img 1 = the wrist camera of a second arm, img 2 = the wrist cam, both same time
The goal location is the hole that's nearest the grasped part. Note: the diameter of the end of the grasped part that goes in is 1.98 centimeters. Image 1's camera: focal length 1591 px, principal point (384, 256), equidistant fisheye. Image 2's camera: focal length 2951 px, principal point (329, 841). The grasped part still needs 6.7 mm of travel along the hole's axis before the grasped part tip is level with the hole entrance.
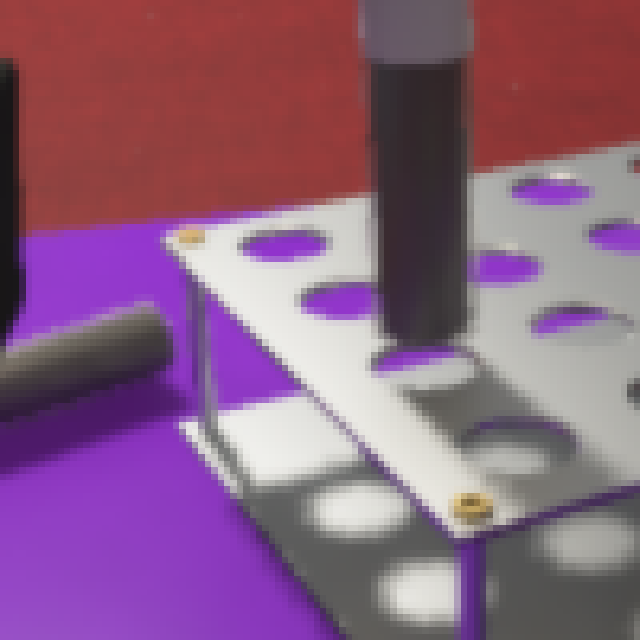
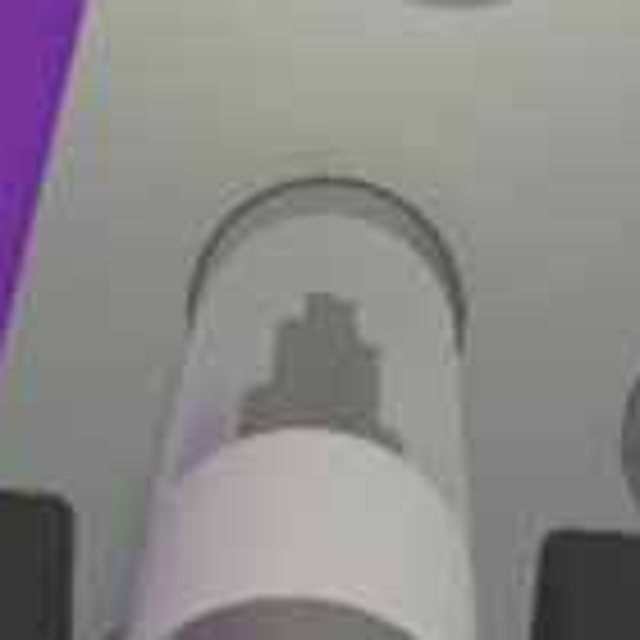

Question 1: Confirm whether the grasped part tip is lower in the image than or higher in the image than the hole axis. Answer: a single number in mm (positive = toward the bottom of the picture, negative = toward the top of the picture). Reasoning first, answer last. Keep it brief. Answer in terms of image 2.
Tip at (324, 341), hole at (325, 316)
Gap along the axis ≈ 6.7 mm
Pushed straight in, it lands at (325, 317)
Its miss has a component of 1.3 px toward the bottom of the picture
Scale that way ≈ 12.6 px/mm
Offset = 1.3 / 12.6 = 0.1 mm
Final answer: 0.1
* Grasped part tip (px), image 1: (424, 331)
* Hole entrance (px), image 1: (425, 363)
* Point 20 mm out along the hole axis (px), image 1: (422, 266)
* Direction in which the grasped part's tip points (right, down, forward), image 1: [0.04, 0.93, 0.38]
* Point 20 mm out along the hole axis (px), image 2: (320, 389)
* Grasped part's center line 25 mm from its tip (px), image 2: (316, 439)
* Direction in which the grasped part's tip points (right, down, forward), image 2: [0.02, -0.42, 0.91]
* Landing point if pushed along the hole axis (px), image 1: (425, 363)
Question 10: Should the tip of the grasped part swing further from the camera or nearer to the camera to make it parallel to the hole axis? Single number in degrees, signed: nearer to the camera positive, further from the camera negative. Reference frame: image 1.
0
